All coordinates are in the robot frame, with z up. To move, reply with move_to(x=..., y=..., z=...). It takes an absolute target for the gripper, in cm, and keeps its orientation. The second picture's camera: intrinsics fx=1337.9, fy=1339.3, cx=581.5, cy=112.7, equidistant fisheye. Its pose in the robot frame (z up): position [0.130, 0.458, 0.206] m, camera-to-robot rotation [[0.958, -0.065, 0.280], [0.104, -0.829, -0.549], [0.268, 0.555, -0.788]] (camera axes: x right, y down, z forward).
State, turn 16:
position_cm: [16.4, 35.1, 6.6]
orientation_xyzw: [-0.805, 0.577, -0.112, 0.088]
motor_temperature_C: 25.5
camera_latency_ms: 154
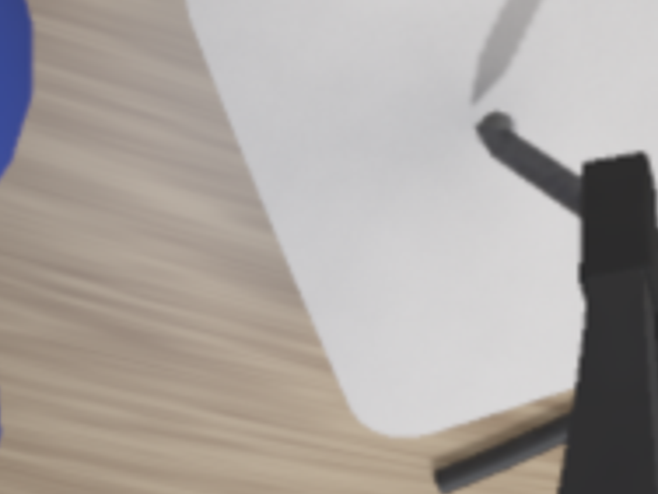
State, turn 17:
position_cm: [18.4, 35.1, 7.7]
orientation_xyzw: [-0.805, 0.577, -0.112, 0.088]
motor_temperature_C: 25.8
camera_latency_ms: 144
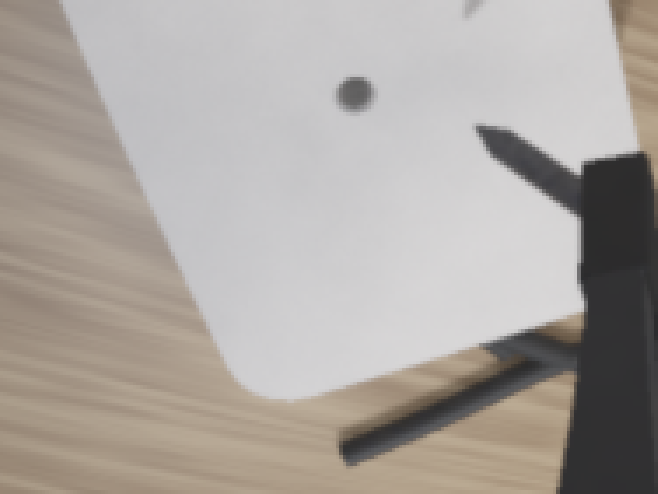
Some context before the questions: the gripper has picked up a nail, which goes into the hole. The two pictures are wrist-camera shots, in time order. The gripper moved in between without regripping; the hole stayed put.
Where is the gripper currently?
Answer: [18.4, 35.1, 7.7]

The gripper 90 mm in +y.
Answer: move_to(x=18.4, y=44.1, z=7.7)

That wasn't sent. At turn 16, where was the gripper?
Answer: [16.4, 35.1, 6.6]
